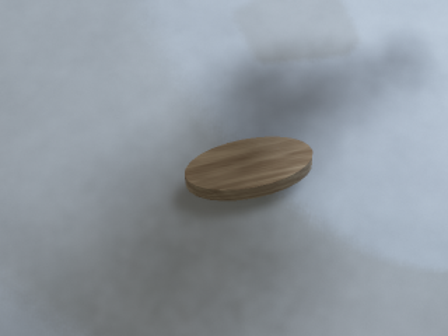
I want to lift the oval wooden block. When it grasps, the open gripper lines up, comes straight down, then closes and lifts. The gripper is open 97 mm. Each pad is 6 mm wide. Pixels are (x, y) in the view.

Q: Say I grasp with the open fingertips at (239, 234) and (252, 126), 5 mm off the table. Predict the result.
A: It's held firmly, and lifts cleanly.
